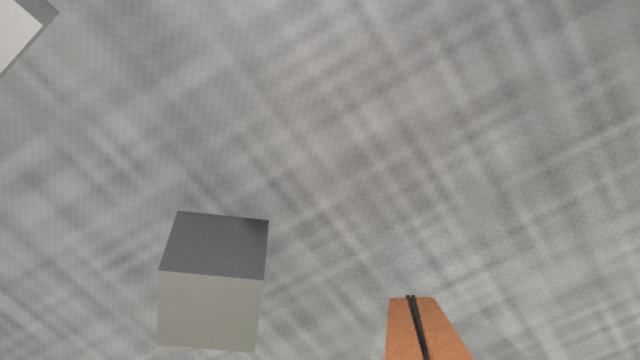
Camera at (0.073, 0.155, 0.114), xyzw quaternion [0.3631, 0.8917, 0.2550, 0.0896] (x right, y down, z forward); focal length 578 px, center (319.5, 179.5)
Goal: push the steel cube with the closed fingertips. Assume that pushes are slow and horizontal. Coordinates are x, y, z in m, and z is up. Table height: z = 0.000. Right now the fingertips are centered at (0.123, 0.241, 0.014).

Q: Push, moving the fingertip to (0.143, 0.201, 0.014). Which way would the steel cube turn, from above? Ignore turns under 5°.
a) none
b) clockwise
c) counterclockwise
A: c
